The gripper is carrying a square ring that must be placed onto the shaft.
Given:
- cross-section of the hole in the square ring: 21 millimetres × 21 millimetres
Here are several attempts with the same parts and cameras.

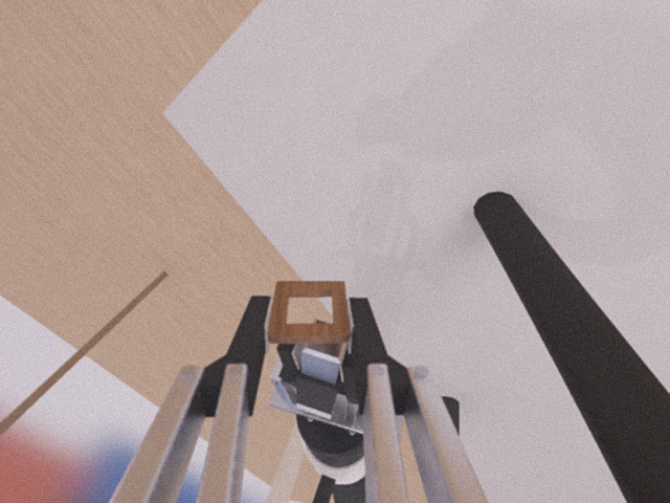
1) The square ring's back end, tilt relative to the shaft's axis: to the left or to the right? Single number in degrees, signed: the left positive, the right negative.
3
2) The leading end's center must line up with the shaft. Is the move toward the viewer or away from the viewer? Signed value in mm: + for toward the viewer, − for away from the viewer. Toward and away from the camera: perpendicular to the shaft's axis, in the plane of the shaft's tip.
4
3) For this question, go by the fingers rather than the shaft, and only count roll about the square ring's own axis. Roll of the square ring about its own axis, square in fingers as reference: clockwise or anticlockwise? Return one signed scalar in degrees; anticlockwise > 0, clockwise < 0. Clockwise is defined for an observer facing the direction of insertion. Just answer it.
0
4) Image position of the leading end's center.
(310, 313)
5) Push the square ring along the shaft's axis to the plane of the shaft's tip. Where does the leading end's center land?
(309, 329)
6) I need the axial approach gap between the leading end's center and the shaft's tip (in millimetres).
17

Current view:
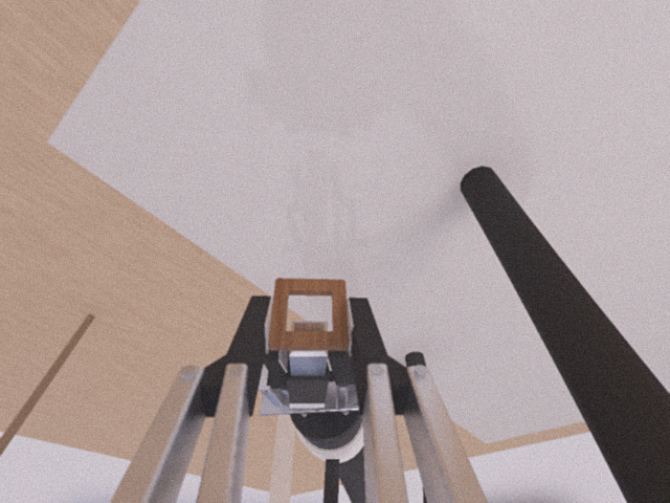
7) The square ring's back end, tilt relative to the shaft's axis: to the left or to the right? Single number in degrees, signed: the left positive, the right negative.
0
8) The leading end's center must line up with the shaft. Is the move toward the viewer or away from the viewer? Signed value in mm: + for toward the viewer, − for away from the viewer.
0
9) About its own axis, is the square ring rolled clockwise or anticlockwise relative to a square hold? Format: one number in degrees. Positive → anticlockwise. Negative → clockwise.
0
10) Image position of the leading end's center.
(309, 315)
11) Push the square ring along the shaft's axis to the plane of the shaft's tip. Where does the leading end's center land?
(309, 336)
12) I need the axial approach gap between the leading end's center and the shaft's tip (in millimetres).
24

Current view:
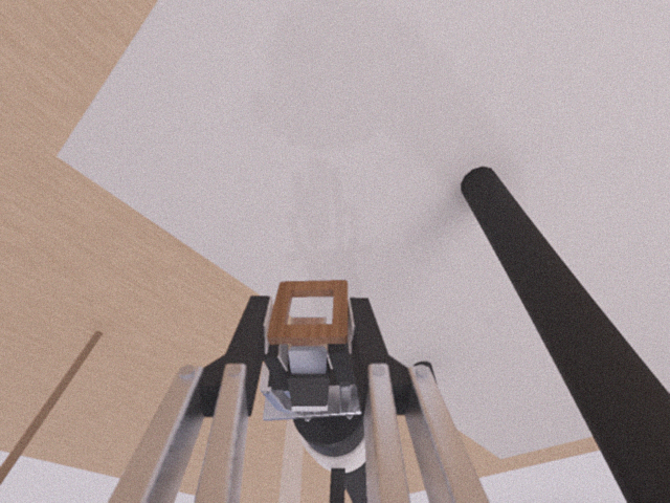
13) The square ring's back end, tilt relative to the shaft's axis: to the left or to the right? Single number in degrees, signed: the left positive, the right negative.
6
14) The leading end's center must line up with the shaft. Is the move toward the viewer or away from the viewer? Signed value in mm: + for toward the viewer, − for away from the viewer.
-2
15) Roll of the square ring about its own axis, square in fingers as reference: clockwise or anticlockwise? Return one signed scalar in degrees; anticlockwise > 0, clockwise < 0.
-4
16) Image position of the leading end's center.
(311, 313)
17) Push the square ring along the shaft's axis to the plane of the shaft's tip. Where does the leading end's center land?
(311, 335)
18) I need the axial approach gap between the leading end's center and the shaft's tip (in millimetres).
22
